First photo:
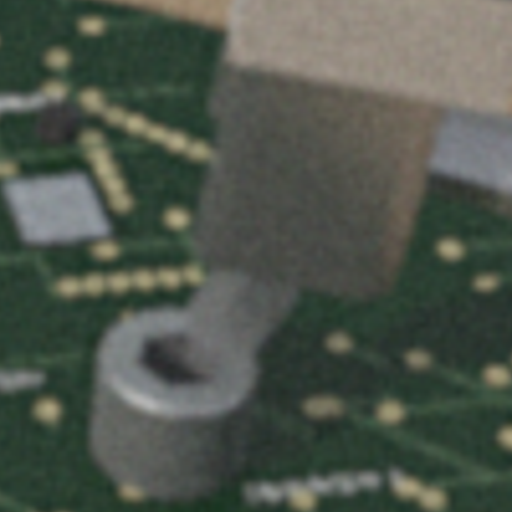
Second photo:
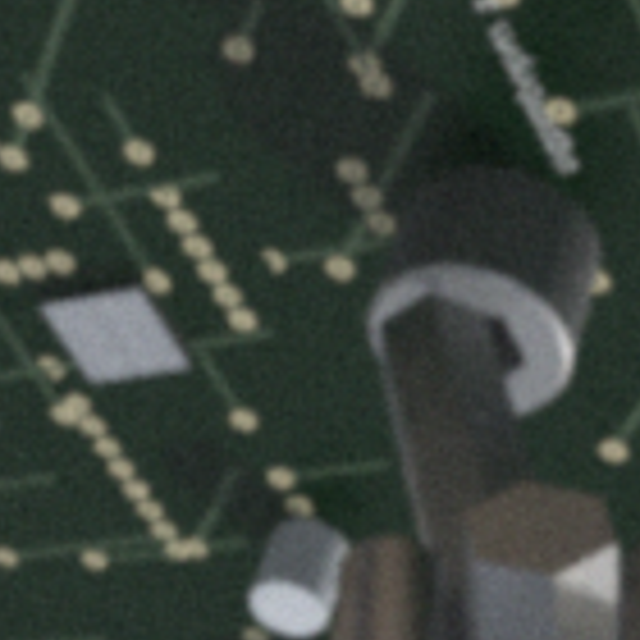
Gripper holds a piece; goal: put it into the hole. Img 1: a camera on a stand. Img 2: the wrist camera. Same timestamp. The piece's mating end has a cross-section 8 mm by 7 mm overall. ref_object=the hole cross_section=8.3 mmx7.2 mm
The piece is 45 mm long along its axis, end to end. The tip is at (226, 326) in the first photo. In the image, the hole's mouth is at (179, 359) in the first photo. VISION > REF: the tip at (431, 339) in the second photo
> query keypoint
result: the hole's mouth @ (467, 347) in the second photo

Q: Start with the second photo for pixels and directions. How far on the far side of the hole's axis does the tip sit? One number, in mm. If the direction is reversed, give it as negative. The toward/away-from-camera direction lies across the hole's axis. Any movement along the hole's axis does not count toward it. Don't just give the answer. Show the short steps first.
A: The second photo: tip at (431, 339), hole at (467, 347)
The first photo: tip at (226, 326), hole at (179, 359)
Let g be the gap along the axis, d the offset away from the second photo's camera, and s the offset to the right in the second photo
s ≈ -2.4 mm
In the second photo it looks 0.2 mm out along the axis: 0.73 g + 0.69 d + 0.01 s = 0.2
In the first photo it looks 3.8 mm across the axis (right is positive): -0.96 d - 0.27 s = 3.8
Solving: g = 3.4 mm, d = -3.3 mm
Final answer: -3.3

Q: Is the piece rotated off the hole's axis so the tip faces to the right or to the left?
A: Left

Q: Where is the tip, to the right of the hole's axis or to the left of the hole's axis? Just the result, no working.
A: Left

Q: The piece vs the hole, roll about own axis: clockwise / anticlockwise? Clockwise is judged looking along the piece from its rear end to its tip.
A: Clockwise

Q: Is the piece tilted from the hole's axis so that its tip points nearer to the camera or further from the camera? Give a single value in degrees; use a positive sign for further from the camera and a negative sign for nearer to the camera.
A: 19

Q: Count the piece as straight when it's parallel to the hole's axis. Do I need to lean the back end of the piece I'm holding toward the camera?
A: No.
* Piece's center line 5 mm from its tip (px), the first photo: (241, 303)
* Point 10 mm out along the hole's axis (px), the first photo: (189, 275)
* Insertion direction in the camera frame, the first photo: [0.01, 0.82, 0.57]
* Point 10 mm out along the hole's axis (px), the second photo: (433, 453)
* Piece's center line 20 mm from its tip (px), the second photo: (479, 515)
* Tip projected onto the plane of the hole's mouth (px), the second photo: (443, 303)
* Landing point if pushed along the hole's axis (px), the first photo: (222, 354)

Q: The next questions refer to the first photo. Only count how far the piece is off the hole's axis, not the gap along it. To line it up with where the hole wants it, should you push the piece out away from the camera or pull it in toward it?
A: Pull in

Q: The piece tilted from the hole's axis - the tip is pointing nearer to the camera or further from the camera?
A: Further

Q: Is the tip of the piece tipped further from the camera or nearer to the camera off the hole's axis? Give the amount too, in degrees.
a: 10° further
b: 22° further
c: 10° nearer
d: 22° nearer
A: b
